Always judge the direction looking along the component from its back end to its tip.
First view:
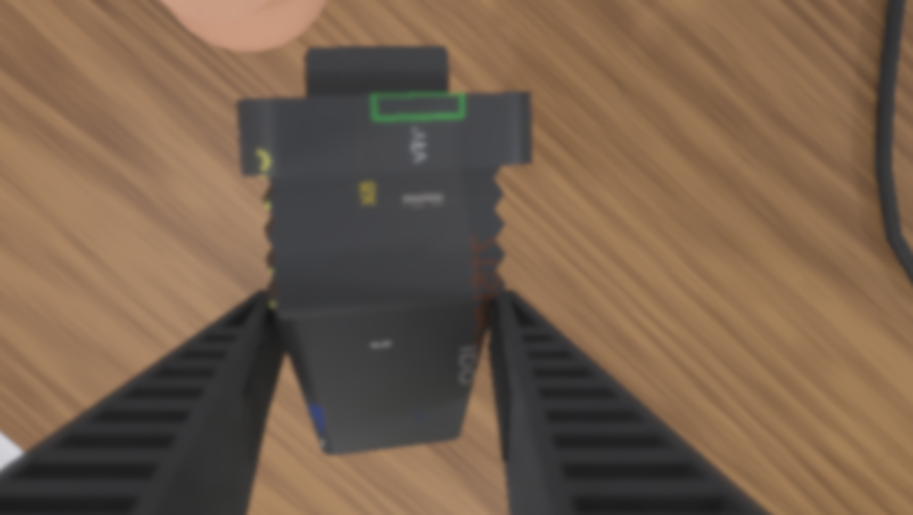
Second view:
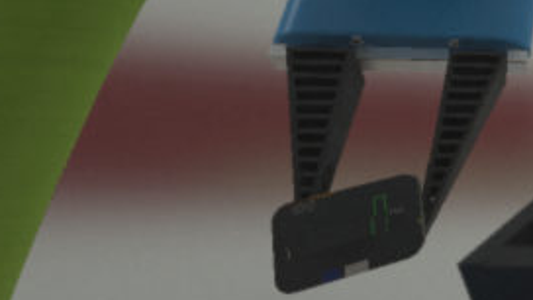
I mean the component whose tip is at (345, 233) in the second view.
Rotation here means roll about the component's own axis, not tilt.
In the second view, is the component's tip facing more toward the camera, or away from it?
toward

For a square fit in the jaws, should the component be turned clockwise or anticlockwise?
anticlockwise

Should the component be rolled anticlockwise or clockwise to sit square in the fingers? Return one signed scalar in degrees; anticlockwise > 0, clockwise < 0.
14
